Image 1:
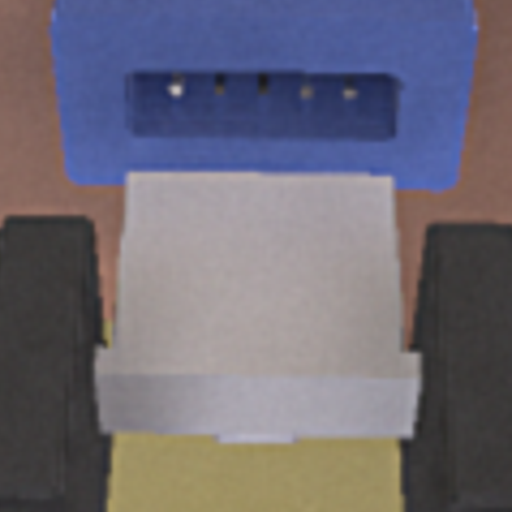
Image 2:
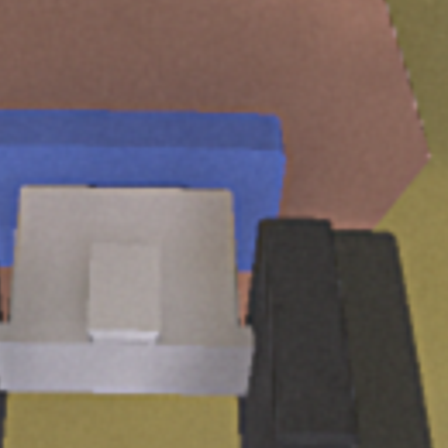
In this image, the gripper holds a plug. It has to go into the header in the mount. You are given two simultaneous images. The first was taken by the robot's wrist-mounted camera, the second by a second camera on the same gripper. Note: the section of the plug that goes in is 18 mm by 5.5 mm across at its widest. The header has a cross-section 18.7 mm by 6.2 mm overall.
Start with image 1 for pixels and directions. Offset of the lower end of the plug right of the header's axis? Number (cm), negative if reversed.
-0.01
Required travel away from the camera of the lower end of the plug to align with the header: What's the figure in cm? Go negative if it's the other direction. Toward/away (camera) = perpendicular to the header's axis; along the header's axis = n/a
-0.46
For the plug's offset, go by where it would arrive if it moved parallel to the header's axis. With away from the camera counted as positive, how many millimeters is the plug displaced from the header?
4.6 mm
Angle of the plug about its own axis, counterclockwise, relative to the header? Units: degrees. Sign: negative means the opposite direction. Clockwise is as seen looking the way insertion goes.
0
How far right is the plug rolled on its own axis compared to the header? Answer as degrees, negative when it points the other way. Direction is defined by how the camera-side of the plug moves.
0
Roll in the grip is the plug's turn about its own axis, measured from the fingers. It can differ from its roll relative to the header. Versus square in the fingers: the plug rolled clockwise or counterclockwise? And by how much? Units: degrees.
0 deg
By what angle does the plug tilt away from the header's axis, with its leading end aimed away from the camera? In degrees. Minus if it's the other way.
0
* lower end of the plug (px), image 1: (260, 198)
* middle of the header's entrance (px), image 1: (262, 105)
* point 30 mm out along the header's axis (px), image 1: (256, 467)
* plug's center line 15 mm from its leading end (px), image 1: (257, 369)
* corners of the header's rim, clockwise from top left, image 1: (123, 70), (402, 74), (396, 141), (128, 137)
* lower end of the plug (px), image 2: (126, 208)
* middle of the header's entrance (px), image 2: (125, 210)
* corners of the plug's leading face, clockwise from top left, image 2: (20, 184), (232, 187), (227, 233), (23, 229)
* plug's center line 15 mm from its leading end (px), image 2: (123, 340)
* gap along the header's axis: 0.45 cm
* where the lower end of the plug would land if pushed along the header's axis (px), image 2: (126, 174)
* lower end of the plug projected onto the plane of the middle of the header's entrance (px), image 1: (260, 154)
